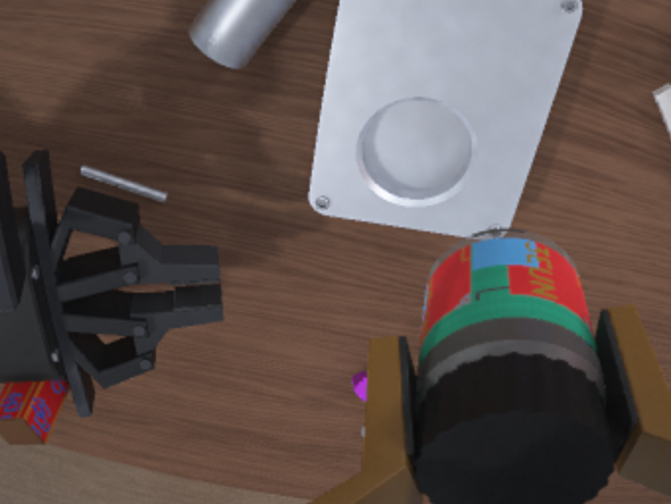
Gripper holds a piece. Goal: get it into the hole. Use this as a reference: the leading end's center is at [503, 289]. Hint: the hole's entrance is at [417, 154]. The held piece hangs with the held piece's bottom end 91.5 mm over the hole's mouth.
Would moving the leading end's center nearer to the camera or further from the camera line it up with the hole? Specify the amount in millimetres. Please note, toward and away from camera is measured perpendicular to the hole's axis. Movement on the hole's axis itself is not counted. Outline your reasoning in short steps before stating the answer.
Leading end at [503, 289], hole at [417, 154]
Gap along the axis ≈ 91.5 mm
Pushed straight in, it lands at [463, 123]
Its miss has a component of 24.3 px nearer to the camera
Scale that way ≈ 2.54 px/mm
Offset = 24.3 / 2.54 = 9.6 mm
Answer: further, 9.6 mm

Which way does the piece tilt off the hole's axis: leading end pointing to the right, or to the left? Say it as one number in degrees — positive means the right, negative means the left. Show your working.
Leading end at [503, 289]
30 mm back along its center line: [509, 388]
If it were straight, that would be at [526, 392]
The difference has a component of 16.3 px to the left
At about 5.47 px/mm, that's 16.3 / 5.47 = 3.0 mm
Its tail end leans asin(3.0 / 30) = 6° that way, so its leading end points to the right
Answer: 6

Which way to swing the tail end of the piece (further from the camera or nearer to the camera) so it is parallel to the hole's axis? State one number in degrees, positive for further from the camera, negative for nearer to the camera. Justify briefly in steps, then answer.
If it were straight, the piece would be seen about 41° from end-on
It's seen about 37° from end-on
Its tail end leans 41 - 37 = 4° nearer to the camera, so its leading end points further from the camera
Answer: 4

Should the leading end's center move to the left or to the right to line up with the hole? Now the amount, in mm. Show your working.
Leading end at [503, 289], hole at [417, 154]
Gap along the axis ≈ 91.5 mm
Pushed straight in, it lands at [463, 123]
Its miss has a component of 50.1 px to the right
Scale that way ≈ 2.82 px/mm
Offset = 50.1 / 2.82 = 17.8 mm
Answer: left, 17.8 mm

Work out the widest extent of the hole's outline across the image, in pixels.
111 px

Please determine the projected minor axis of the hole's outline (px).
99 px

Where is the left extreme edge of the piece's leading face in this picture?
[436, 295]

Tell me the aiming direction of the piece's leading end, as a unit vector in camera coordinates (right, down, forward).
[0.03, -0.55, 0.83]
